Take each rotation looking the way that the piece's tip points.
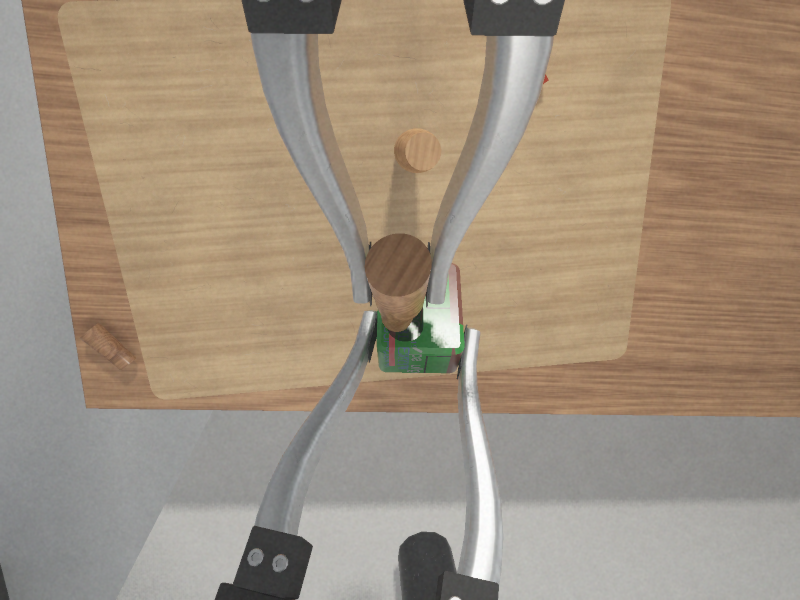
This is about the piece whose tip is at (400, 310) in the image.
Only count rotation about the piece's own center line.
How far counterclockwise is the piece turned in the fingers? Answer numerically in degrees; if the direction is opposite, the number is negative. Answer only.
-28
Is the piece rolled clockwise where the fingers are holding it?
Yes
